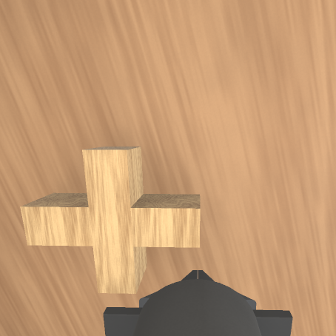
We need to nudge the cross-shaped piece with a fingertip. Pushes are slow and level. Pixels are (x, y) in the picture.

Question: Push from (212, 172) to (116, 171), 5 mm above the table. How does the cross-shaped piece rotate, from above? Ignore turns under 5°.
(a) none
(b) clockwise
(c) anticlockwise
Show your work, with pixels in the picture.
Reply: In the picture, it goes mostly left.
The center of mass is at (120, 217). Projected to the push's height, it's at (125, 212).
The push's line passes above the center of mass.
Pushing left, above the center of mass, turns it counterclockwise.
Answer: c
